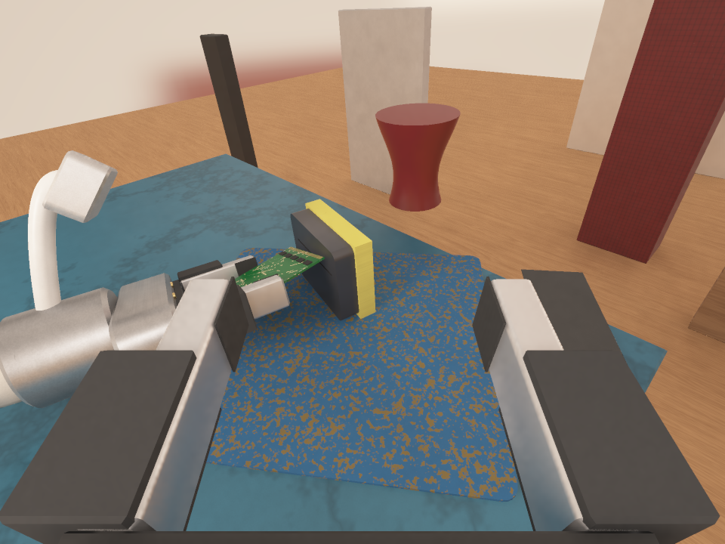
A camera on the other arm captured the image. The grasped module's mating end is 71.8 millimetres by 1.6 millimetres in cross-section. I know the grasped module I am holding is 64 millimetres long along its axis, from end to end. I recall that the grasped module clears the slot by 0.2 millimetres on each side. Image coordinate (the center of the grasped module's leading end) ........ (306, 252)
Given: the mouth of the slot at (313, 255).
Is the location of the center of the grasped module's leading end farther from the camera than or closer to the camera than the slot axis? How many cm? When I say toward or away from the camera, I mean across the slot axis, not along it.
Unclear from this view: probably between 0.7 cm closer and 0.7 cm farther. A closer look or another angle would help.
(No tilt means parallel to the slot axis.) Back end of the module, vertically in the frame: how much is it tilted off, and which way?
11°, down
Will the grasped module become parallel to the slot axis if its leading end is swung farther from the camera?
no
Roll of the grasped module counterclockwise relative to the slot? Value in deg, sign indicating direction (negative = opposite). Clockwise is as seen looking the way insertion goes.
18
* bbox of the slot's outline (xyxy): [298, 238, 331, 276]
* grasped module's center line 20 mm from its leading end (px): (287, 263)
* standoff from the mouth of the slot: 0.4 cm
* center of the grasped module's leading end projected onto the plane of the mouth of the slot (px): (310, 250)
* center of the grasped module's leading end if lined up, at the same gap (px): (309, 257)
